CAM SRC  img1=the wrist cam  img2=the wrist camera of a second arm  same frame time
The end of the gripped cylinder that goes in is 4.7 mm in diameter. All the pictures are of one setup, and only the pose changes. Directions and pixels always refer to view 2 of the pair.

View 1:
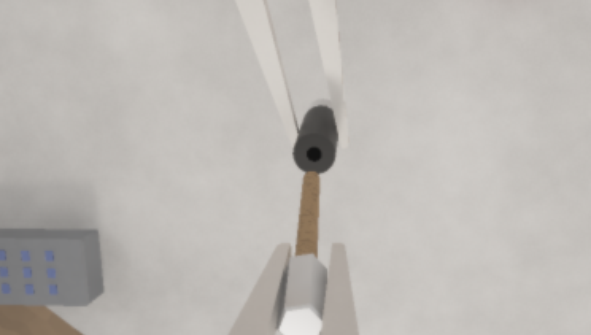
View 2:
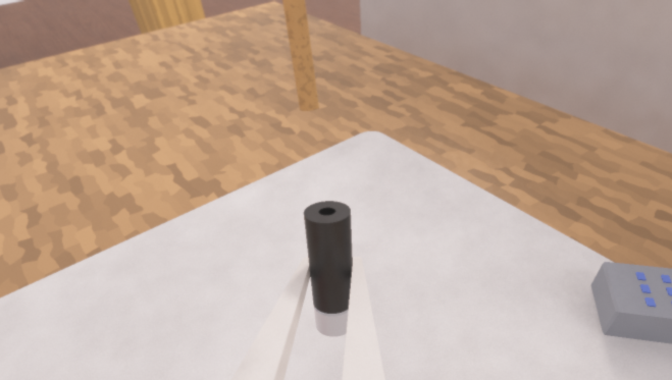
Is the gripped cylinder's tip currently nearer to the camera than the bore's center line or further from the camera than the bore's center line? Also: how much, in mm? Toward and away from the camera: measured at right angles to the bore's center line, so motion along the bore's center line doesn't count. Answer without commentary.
nearer, 2.4 mm
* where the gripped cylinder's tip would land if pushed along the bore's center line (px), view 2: [318, 216]

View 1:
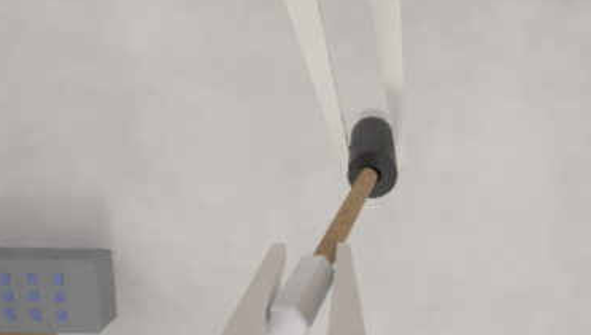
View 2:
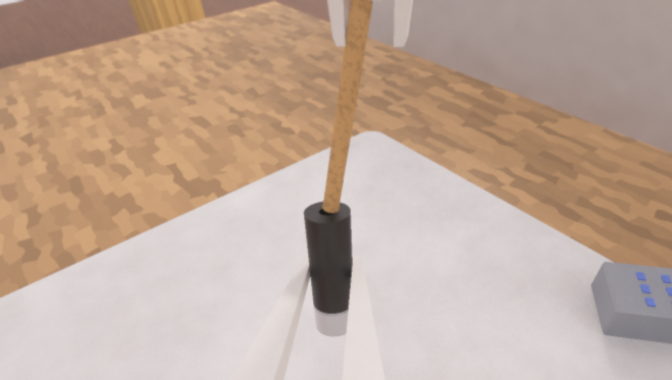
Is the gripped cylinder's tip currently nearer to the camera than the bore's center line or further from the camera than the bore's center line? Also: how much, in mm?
nearer, 0.3 mm
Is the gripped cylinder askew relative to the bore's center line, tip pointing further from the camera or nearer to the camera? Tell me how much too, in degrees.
further, 2.8°
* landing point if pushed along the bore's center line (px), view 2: [330, 211]
